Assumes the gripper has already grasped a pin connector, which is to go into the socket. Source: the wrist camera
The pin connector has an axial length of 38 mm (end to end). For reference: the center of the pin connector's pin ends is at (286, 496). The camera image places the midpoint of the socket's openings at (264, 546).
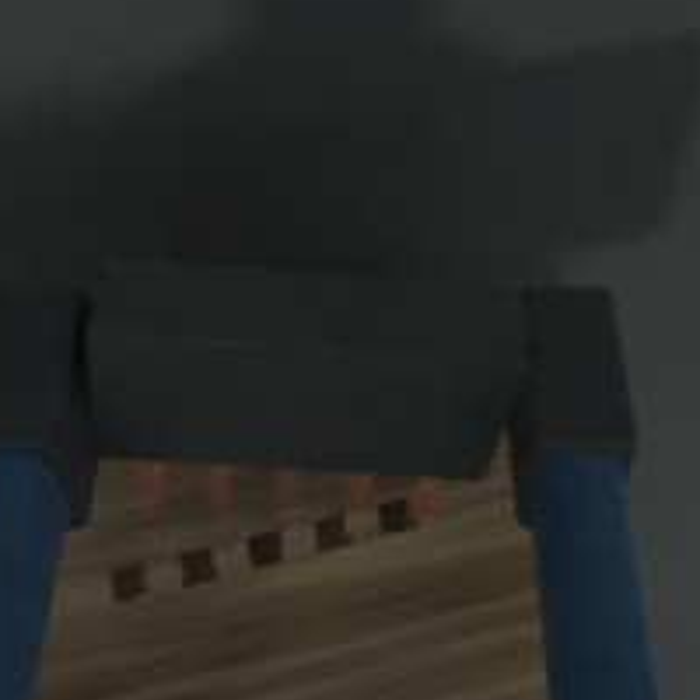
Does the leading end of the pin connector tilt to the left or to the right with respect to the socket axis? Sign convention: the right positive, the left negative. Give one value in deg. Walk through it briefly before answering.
Leading end at (286, 496)
30 mm back along its center line: (307, 354)
If it were straight, that would be at (268, 358)
The difference has a component of 38.7 px to the right
At about 10.13 px/mm, that's 38.7 / 10.13 = 3.8 mm
Its rear end leans asin(3.8 / 30) = 7° that way, so its leading end points to the left
So: -7
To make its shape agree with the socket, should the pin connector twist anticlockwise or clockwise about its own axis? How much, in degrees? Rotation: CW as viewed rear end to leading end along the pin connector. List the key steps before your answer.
Across its leading end, its midline runs from (139, 487) to (430, 504)
Matched to the socket, that would run from (138, 523) to (424, 470)
So it's rolled about 14° clockwise
So: 14° anticlockwise
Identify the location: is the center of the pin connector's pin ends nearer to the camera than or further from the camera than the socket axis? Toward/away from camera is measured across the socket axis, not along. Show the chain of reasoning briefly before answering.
Leading end at (286, 496), socket at (264, 546)
Gap along the axis ≈ 3.2 mm
Pushed straight in, it lands at (288, 508)
Its miss has a component of 32.8 px further from the camera
Scale that way ≈ 8.11 px/mm
Offset = 32.8 / 8.11 = 4.0 mm
So: Further
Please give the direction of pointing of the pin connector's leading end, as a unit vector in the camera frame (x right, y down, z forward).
[-0.13, 0.71, 0.69]
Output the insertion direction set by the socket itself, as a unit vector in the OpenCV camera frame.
[0.00, 0.70, 0.71]
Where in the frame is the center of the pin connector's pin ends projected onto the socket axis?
(262, 534)
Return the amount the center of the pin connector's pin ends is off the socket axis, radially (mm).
5.3
